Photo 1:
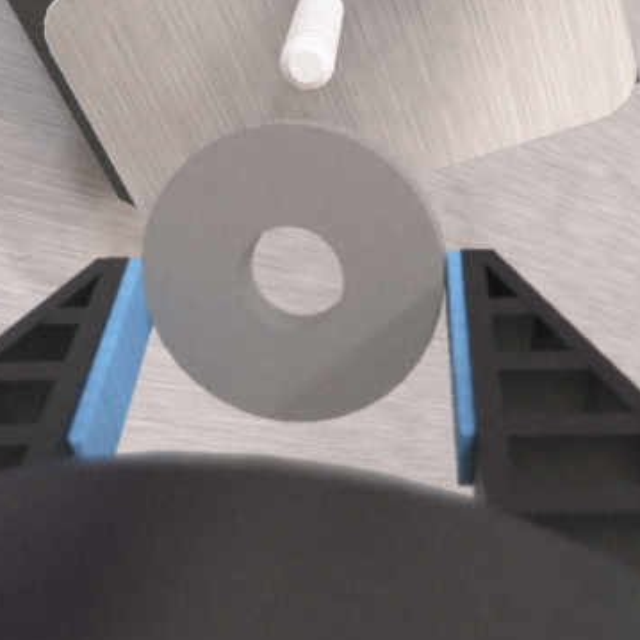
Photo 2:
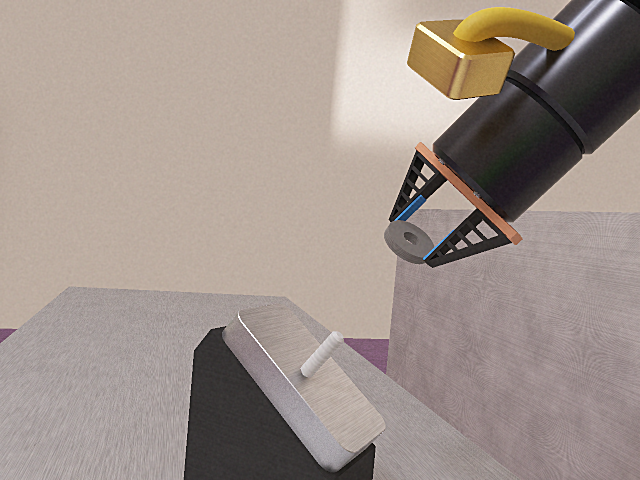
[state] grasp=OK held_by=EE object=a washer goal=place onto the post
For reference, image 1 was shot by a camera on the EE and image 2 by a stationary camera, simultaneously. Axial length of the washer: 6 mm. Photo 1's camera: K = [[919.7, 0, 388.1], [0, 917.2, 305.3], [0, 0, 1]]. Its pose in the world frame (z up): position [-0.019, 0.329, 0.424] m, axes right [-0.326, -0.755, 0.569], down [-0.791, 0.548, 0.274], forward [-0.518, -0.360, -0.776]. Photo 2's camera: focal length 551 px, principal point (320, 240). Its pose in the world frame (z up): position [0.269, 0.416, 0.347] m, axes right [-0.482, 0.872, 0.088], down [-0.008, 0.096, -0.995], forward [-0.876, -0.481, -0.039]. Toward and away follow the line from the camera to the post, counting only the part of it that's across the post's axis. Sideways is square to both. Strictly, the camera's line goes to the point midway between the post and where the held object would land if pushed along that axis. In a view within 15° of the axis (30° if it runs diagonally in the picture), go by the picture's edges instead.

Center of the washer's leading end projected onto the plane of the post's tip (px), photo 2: (333, 327)
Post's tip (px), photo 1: (306, 67)
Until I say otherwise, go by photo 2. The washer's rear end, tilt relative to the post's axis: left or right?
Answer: Left
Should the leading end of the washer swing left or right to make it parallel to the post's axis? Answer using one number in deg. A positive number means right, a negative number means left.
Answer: -5
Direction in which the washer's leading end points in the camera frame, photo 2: [-0.41, 0.70, 0.59]
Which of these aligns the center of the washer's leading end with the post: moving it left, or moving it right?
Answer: Right
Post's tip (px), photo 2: (339, 334)
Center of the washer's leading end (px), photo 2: (406, 245)
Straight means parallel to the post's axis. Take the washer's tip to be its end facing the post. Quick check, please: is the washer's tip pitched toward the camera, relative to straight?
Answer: No
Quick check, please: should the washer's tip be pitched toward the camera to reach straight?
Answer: Yes
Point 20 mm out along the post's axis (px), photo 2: (358, 314)
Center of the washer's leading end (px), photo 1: (301, 266)
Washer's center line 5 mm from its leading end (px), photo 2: (410, 239)
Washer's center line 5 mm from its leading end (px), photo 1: (292, 276)
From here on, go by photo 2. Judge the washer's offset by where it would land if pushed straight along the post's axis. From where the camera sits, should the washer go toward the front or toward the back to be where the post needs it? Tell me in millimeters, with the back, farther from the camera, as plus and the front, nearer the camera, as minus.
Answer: -0.8 mm
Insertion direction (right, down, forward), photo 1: [0.01, -0.55, 0.83]
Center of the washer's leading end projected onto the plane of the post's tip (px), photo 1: (337, 51)
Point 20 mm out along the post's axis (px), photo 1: (296, 106)
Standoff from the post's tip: 77.6 mm
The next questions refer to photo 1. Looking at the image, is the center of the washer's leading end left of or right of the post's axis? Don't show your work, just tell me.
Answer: Right
